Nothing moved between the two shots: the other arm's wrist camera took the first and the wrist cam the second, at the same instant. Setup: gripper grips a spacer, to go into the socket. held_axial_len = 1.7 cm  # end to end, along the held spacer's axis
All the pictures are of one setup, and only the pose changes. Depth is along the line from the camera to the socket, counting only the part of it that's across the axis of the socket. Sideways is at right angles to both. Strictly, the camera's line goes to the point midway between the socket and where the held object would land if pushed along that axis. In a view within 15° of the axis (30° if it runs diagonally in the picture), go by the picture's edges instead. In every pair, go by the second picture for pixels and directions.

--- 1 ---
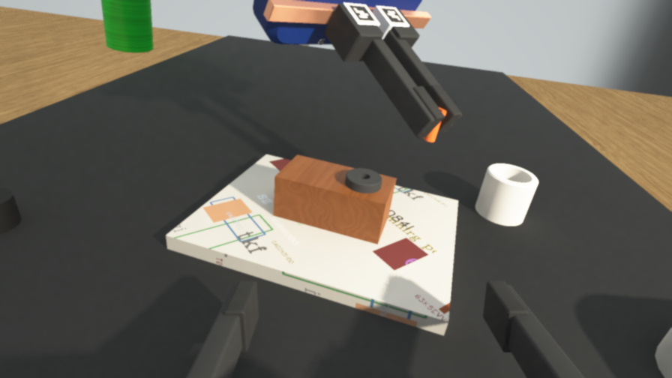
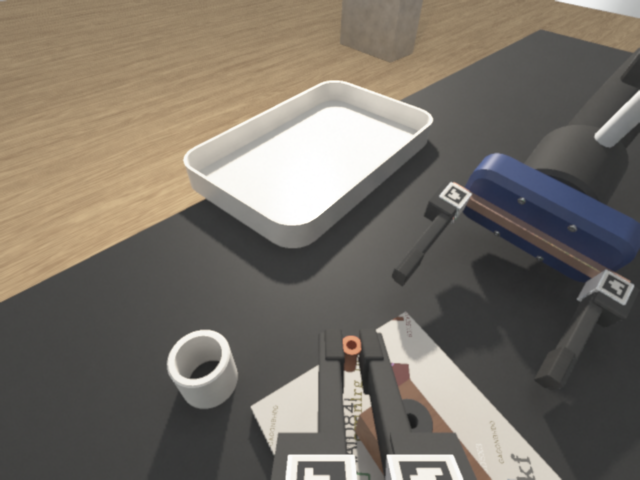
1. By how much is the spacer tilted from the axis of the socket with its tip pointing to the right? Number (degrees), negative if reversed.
3.1
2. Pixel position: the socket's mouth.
(411, 420)
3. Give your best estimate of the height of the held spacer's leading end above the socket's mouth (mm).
23 mm

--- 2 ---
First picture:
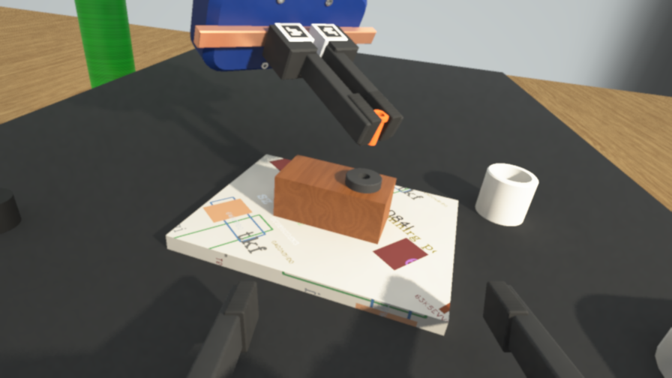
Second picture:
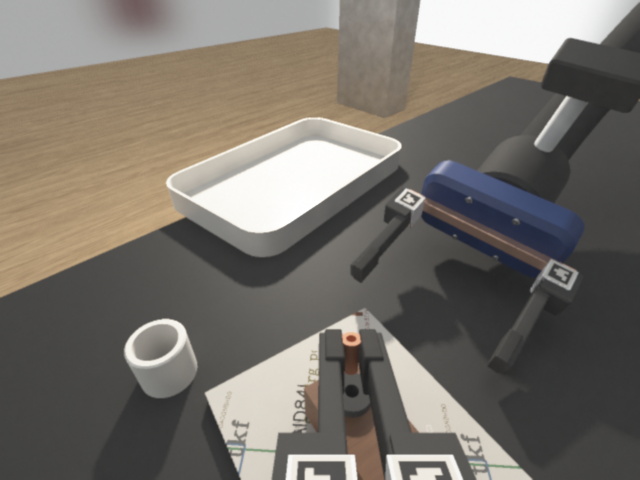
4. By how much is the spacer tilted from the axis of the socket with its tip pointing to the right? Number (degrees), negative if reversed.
3.0
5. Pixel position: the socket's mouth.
(351, 390)
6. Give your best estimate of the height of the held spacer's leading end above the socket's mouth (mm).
20 mm

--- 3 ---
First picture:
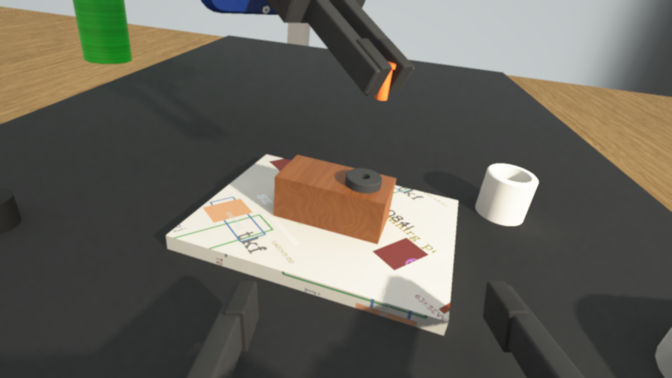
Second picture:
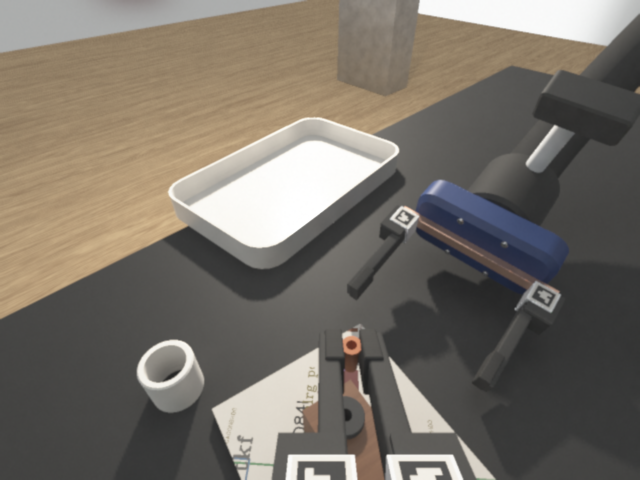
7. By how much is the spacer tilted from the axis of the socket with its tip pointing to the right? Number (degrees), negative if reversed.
1.6
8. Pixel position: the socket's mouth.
(345, 414)
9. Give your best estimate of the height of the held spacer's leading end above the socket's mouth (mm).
46 mm

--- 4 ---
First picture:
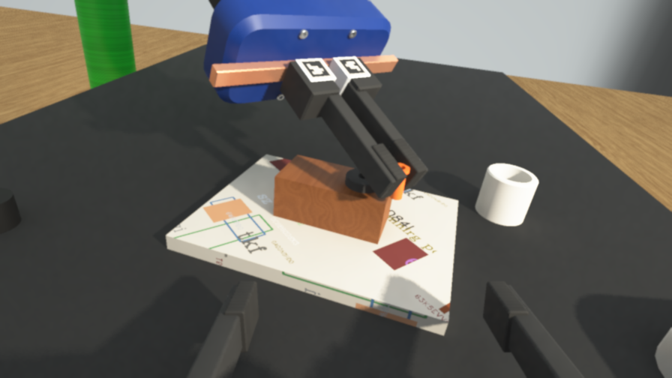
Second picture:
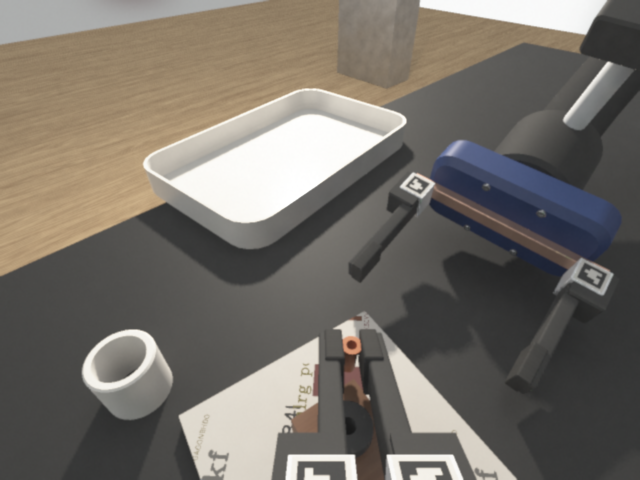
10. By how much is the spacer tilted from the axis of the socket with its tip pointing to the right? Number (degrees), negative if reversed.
-2.4
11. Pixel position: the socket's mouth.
(347, 425)
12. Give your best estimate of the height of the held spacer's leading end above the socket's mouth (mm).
0 mm

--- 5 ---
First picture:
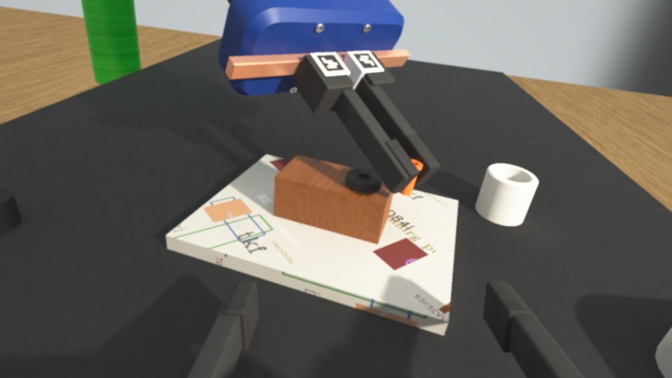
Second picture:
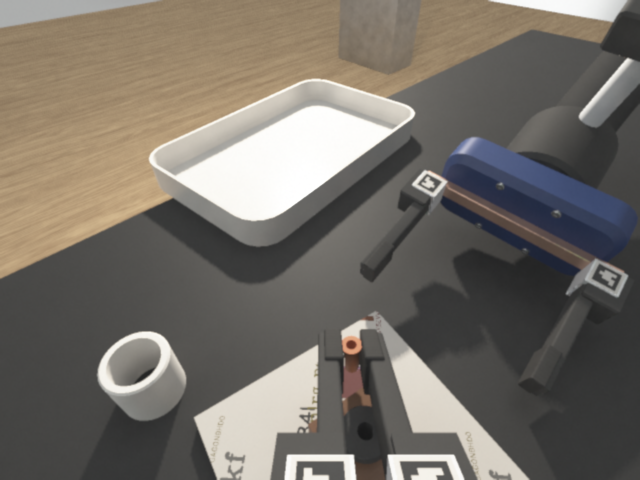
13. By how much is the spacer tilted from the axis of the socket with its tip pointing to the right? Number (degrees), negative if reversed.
4.3
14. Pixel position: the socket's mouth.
(365, 431)
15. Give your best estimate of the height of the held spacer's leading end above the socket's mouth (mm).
2 mm

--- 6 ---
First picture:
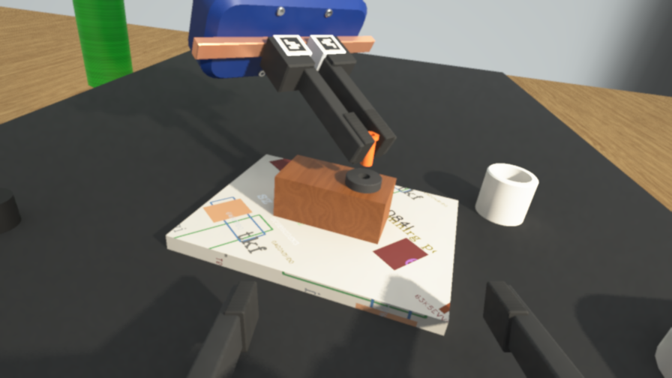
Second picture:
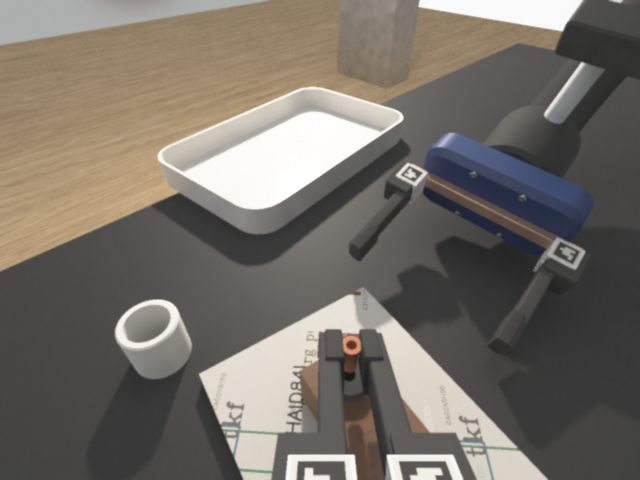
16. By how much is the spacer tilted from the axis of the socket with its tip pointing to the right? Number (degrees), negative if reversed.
0.0
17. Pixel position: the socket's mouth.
(348, 374)
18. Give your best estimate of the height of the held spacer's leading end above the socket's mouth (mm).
8 mm
